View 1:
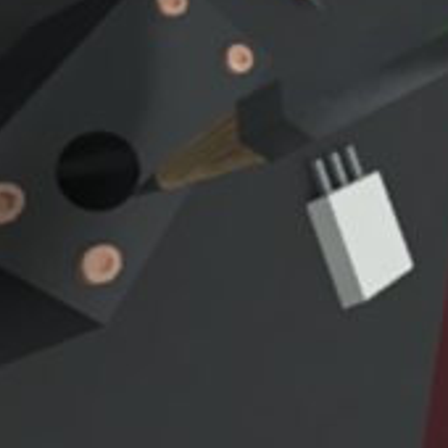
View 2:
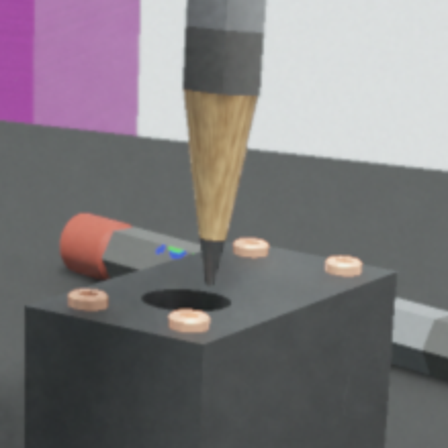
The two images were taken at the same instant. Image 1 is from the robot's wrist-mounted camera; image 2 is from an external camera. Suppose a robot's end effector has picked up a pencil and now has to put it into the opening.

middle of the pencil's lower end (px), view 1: (134, 193)
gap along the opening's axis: 3.1 mm
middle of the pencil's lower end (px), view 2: (209, 285)

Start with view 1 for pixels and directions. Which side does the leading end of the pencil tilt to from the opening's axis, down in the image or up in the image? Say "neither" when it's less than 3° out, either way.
down

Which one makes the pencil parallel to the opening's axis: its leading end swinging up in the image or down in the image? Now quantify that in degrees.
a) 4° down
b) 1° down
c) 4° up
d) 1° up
c

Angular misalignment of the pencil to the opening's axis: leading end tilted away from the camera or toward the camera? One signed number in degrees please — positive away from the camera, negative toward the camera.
-3

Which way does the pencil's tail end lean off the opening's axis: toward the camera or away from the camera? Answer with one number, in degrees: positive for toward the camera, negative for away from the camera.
-3
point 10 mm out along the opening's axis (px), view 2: (189, 222)
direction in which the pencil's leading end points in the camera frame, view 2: [-0.09, 0.95, 0.31]
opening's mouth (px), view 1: (99, 170)
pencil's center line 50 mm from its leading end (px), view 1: (424, 41)

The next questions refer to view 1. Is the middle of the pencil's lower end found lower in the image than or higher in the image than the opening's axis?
lower
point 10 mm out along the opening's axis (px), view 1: (152, 147)
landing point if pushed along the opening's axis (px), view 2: (208, 309)
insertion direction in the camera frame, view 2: [-0.08, 0.92, 0.39]
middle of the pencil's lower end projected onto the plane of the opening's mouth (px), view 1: (118, 201)
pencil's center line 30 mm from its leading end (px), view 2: (223, 38)
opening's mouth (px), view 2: (186, 300)

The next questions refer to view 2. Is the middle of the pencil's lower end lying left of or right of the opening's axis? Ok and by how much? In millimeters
right, 2.9 mm

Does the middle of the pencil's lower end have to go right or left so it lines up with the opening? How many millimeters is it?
left, 2.9 mm
